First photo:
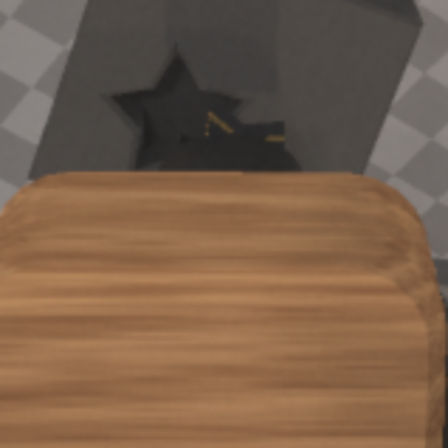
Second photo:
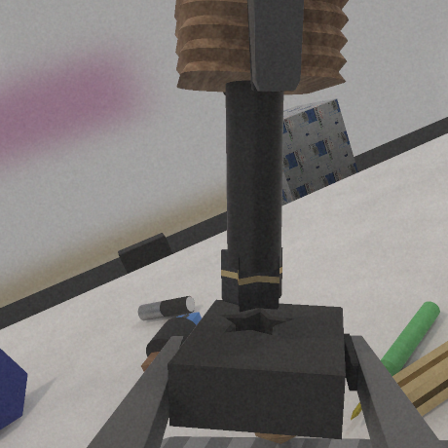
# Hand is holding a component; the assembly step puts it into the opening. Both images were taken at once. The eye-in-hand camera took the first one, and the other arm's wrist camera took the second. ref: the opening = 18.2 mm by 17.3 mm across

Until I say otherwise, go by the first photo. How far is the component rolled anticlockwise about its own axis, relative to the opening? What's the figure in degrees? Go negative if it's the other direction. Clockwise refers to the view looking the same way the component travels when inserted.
19.7
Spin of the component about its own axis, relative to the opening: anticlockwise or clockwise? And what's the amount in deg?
19.7° anticlockwise
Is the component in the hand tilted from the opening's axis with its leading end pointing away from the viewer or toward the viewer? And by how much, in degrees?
0.6° toward
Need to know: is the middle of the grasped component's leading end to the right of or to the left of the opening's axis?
right
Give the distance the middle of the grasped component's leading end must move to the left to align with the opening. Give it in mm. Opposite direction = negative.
8
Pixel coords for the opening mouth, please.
(176, 120)
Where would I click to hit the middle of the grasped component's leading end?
(233, 154)
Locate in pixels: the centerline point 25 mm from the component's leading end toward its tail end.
(224, 229)
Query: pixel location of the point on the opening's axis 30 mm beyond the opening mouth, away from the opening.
(156, 201)
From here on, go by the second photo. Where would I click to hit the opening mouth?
(255, 321)
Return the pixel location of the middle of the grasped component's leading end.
(254, 302)
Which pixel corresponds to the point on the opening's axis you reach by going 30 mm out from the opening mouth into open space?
(256, 211)
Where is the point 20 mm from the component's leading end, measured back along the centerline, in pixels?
(254, 223)
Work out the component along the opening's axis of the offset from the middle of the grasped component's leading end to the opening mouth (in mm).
8
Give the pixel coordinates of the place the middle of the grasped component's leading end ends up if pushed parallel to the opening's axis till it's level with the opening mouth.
(253, 333)
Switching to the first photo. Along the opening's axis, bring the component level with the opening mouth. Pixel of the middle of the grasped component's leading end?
(235, 134)
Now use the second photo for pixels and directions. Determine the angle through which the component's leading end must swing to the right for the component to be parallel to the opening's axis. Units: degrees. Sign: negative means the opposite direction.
-0.6
